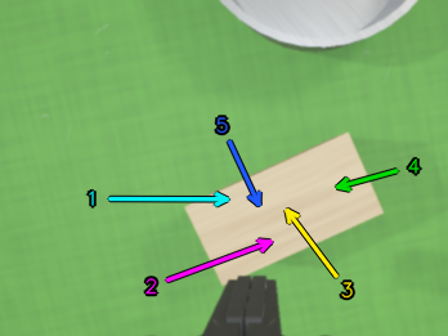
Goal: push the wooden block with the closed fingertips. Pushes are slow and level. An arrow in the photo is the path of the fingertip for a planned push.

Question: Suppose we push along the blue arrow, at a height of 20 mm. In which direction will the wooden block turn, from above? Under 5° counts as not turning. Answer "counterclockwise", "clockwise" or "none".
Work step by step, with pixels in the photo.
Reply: The push goes from [229, 141] to [258, 204].
In the photo, it goes mostly down.
The center of mass is at [284, 203].
The push's line passes left of the center of mass.
Pushing down, left of the center of mass, turns it counterclockwise.
Answer: counterclockwise
